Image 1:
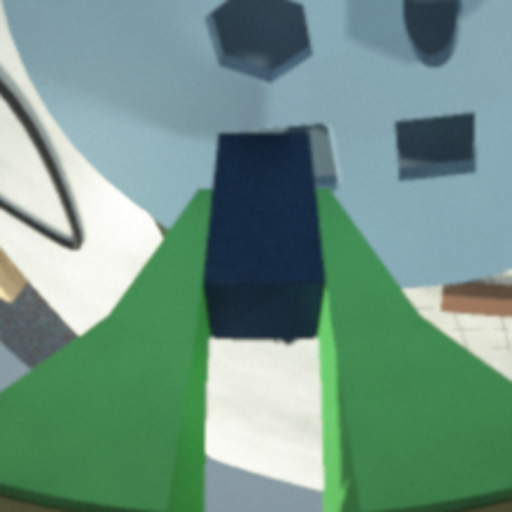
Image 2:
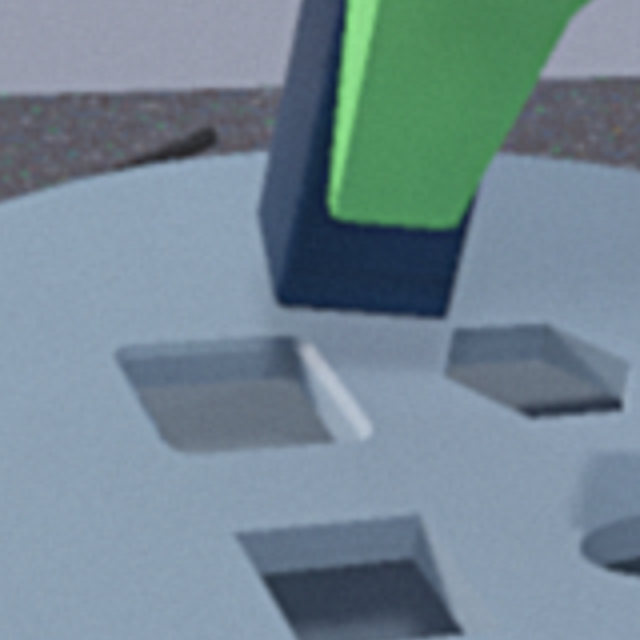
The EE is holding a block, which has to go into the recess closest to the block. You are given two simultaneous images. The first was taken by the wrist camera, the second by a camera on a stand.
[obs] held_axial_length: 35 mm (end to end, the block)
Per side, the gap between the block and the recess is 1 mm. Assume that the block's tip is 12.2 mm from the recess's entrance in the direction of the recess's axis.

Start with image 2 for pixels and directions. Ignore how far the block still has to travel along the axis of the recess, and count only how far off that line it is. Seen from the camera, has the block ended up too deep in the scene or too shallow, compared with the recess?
Too deep
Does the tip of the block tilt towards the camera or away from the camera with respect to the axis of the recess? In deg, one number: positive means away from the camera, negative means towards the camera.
7
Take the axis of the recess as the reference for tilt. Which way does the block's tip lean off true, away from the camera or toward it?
Away
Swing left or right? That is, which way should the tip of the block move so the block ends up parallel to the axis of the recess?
Right
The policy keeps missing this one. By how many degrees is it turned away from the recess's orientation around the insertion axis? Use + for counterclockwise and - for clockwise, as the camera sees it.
-12°
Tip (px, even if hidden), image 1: (264, 165)
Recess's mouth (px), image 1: (290, 162)
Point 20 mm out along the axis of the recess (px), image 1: (281, 228)
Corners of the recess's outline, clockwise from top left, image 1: (239, 133), (327, 125), (338, 188), (258, 193)
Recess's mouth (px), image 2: (241, 391)
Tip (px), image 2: (349, 266)
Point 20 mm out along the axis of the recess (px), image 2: (266, 212)
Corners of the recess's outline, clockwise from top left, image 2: (119, 350), (298, 338), (367, 434), (177, 450)
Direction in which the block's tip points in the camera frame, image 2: [-0.20, 0.92, 0.35]
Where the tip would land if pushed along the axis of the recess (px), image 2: (333, 372)
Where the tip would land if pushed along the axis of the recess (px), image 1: (271, 126)
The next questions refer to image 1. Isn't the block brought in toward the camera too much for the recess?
Yes
